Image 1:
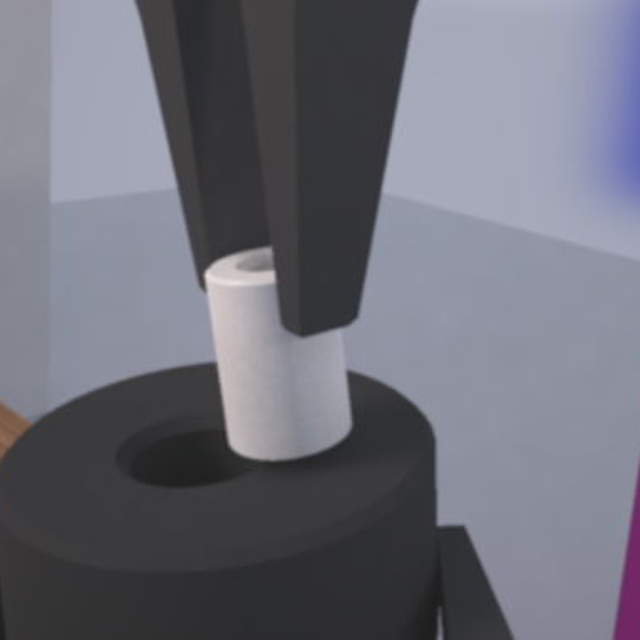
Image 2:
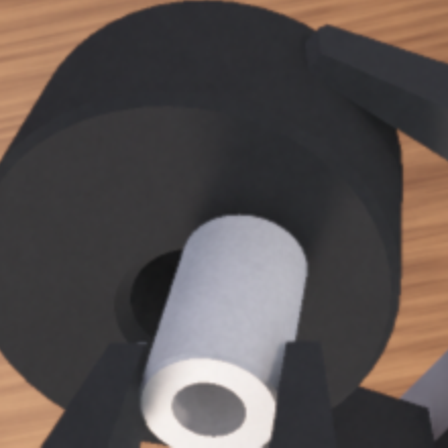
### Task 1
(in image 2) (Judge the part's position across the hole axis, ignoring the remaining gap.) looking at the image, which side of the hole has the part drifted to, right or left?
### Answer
right
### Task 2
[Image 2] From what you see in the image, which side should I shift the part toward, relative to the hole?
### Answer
The left
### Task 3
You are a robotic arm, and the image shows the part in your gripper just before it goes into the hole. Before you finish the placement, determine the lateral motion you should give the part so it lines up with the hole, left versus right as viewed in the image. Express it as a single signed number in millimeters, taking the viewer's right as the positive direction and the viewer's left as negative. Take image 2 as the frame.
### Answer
-5 mm
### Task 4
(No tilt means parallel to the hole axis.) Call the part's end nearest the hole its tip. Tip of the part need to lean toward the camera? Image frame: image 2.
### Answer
No
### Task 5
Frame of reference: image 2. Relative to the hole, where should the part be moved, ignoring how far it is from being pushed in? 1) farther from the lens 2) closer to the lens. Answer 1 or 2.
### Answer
1
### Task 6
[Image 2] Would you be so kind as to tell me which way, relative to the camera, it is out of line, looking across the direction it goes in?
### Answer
Toward the camera
